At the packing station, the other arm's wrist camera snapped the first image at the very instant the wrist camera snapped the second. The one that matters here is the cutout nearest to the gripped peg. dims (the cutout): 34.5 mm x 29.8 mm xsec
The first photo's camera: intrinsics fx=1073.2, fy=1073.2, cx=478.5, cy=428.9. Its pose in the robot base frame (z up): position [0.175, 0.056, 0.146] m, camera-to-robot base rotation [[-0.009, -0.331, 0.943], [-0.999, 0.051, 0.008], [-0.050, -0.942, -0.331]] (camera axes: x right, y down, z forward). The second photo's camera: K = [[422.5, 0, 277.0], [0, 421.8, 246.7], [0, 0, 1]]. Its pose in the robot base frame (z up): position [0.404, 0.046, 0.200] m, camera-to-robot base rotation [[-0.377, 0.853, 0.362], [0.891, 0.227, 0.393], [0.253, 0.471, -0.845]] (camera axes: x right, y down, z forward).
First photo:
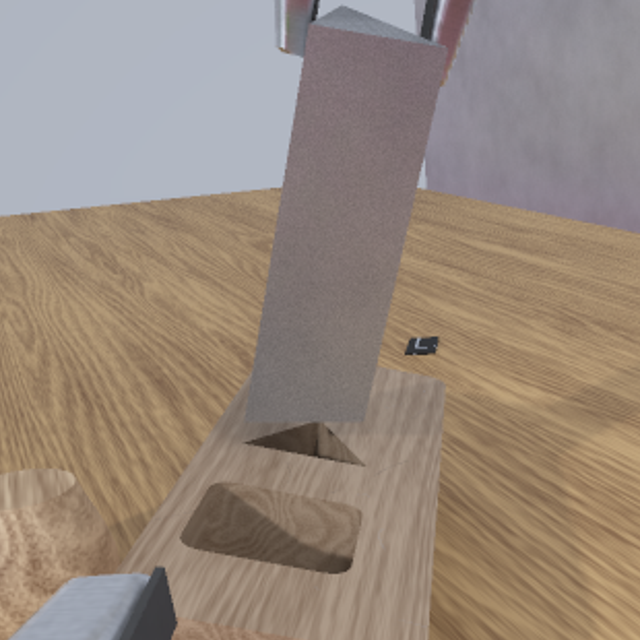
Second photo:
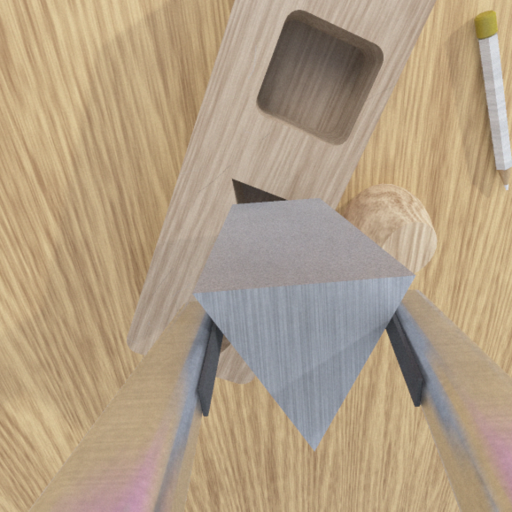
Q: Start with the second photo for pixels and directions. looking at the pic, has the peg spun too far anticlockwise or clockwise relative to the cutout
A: anticlockwise
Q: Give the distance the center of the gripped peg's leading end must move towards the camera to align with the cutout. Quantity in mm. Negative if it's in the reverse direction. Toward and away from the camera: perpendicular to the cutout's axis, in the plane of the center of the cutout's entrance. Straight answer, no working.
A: 0
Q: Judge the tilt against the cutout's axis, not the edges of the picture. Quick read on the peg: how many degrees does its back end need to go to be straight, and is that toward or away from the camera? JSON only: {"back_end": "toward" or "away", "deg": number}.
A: {"back_end": "away", "deg": 10}
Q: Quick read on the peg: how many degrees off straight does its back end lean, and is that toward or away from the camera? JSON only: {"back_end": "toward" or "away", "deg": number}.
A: {"back_end": "toward", "deg": 10}
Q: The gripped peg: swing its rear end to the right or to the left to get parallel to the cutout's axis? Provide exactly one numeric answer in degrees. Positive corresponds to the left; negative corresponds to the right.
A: 2
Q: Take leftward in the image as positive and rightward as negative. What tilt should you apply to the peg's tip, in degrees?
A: -2°
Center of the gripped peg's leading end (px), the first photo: (295, 403)
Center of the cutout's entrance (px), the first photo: (310, 442)
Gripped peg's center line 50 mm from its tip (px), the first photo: (327, 234)
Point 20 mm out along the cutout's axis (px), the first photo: (321, 375)
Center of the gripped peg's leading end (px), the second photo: (277, 225)
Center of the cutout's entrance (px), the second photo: (263, 215)
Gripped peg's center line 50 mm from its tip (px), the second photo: (286, 258)
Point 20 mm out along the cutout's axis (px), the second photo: (262, 233)
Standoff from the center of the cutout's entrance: 11 mm
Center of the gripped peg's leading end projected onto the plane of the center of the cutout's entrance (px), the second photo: (277, 216)
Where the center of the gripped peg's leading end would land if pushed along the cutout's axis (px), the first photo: (289, 441)
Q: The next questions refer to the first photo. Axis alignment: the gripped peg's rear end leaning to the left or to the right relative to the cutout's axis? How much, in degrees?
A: Right, 1 degree
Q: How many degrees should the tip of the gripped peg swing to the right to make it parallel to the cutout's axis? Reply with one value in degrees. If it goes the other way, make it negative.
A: 1
